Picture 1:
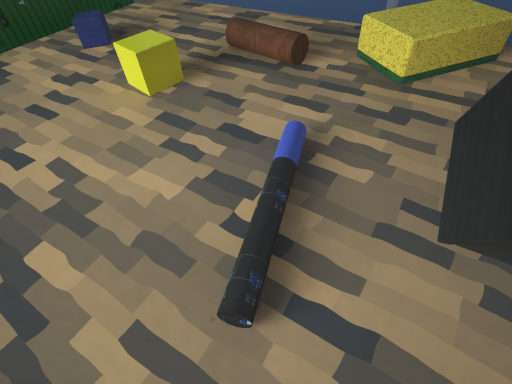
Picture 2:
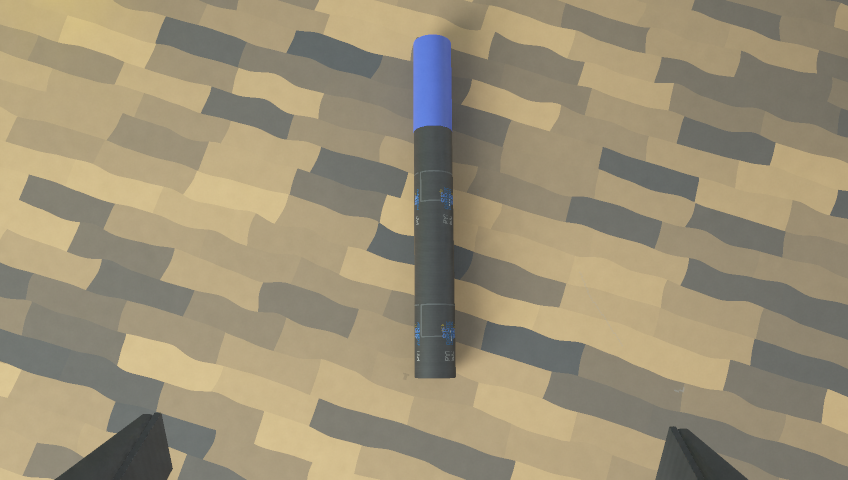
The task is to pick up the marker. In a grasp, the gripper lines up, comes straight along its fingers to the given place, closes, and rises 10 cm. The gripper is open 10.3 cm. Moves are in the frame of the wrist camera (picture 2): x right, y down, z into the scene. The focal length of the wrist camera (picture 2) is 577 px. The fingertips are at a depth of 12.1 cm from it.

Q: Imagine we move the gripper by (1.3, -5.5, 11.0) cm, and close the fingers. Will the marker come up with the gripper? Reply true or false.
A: true

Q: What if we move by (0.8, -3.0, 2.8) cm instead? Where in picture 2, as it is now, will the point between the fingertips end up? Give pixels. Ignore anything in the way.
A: (447, 290)

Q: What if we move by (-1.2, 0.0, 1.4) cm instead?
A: (366, 425)
